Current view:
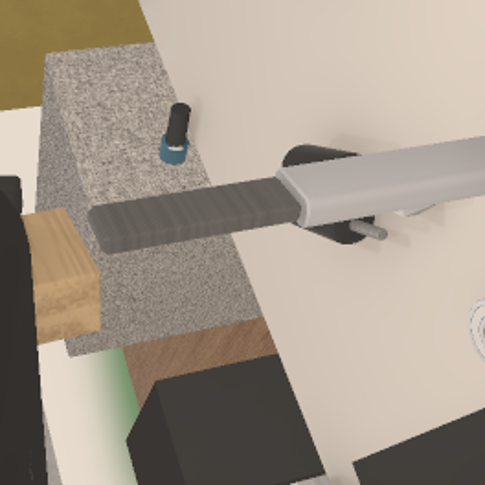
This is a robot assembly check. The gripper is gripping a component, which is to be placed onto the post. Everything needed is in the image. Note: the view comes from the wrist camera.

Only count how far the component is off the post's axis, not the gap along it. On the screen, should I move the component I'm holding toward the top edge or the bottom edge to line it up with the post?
top
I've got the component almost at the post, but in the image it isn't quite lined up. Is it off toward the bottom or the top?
bottom
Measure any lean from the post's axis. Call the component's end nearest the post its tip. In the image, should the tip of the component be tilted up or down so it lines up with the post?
down
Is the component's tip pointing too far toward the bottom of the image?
No
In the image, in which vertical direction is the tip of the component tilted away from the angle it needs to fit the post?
Up
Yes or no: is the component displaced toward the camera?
Yes
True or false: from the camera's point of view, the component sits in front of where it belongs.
True
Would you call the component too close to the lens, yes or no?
Yes
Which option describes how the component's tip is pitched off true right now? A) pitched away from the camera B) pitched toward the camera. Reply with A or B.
A
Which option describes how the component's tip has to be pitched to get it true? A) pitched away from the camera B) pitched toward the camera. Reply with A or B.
B
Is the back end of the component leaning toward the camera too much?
Yes
